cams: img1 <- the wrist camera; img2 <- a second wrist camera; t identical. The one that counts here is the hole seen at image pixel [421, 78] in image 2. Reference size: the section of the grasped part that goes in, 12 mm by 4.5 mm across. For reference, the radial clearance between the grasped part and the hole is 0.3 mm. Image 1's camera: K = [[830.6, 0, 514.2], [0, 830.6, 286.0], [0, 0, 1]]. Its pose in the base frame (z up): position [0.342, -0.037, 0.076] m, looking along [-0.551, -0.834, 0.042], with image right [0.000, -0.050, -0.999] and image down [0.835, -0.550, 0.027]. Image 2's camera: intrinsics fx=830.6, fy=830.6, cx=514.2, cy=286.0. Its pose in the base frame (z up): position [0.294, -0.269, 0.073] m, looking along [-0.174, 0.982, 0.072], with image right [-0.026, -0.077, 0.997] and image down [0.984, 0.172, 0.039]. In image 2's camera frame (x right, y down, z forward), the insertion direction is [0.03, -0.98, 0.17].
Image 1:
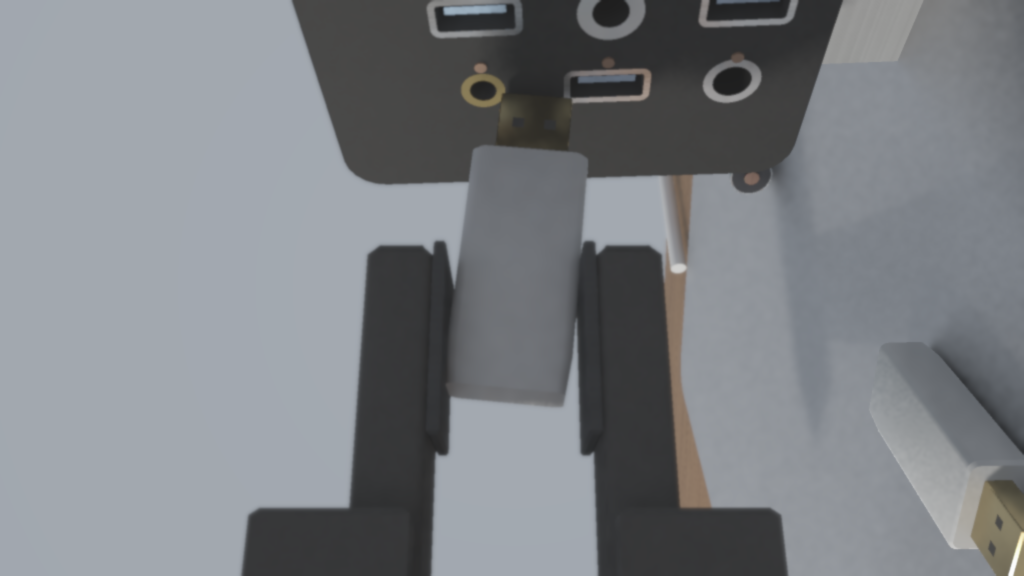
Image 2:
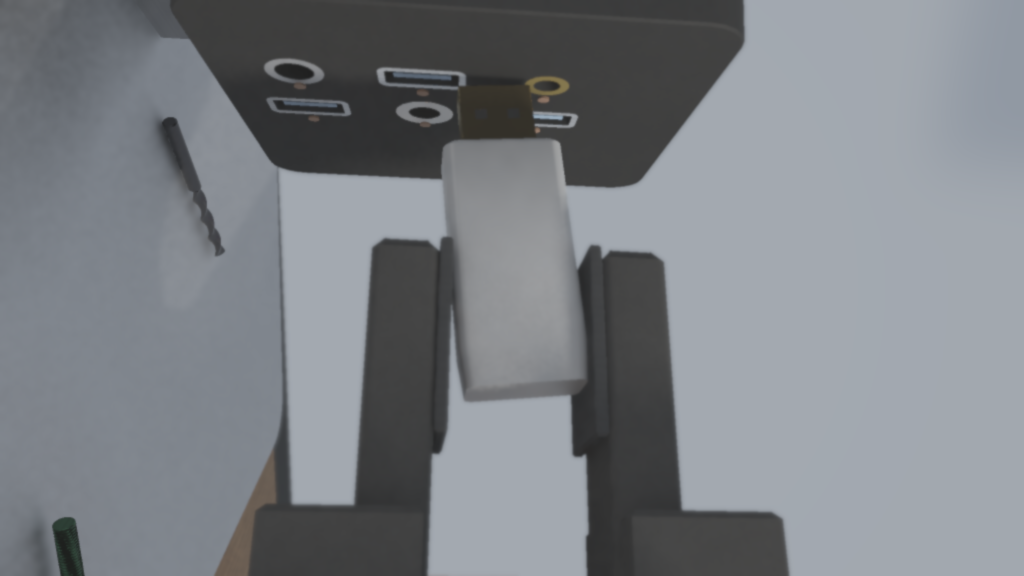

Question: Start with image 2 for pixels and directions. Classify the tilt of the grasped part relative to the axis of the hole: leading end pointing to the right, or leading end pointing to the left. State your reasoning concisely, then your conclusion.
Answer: Leading end at [492, 92]
50 mm back along its center line: [523, 381]
If it were straight, that would be at [483, 393]
The difference has a component of 35.8 px to the right
At about 6.6 px/mm, that's 35.8 / 6.6 = 5.4 mm
Its back end leans asin(5.4 / 50) = 6° that way, so its leading end points to the left
Answer: left

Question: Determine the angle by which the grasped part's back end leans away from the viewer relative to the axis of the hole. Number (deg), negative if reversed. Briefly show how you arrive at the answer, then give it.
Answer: If it were straight, the grasped part would be seen about 67° from end-on
It's seen about 56° from end-on
Its back end leans 67 - 56 = 11° toward the viewer, so its leading end points away from the viewer
Answer: -11

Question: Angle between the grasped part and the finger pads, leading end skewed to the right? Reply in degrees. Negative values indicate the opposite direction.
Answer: -6

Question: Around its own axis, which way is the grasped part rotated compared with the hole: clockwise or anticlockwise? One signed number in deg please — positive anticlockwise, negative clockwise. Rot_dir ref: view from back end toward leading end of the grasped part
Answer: -3

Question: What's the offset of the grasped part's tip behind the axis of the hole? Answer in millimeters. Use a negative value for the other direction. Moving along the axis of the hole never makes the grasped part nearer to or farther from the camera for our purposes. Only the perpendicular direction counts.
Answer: -1.2

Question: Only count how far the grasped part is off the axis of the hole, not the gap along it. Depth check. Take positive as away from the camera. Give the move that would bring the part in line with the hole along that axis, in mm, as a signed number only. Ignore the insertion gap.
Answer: +1.2
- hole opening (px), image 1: [606, 86]
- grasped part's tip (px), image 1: [537, 102]
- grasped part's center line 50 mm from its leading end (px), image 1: [506, 386]
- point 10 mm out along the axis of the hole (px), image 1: [610, 128]
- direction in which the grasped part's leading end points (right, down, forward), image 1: [0.10, -0.93, 0.36]
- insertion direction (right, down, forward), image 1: [0.00, -0.83, 0.55]
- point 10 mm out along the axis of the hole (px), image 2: [419, 135]
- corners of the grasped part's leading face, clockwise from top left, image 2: [457, 84], [530, 83], [526, 99], [456, 100]
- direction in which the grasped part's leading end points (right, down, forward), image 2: [-0.10, -0.93, 0.36]
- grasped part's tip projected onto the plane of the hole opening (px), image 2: [493, 80]
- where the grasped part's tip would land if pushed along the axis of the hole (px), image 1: [536, 93]

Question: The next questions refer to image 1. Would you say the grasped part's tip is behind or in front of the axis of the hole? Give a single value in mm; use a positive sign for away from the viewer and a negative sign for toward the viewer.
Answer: 0.5
